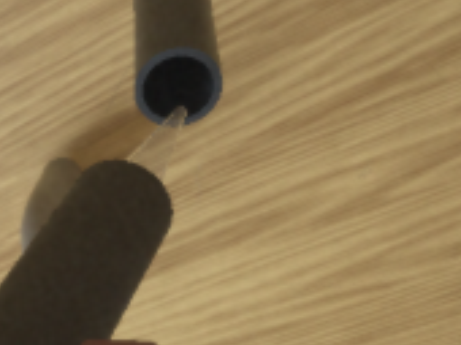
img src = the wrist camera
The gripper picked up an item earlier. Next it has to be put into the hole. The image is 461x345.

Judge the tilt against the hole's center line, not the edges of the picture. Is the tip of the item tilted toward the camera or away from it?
away
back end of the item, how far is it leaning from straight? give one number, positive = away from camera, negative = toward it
-7°
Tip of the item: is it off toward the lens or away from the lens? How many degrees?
Away from the lens, 7°
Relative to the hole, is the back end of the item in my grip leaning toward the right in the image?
No
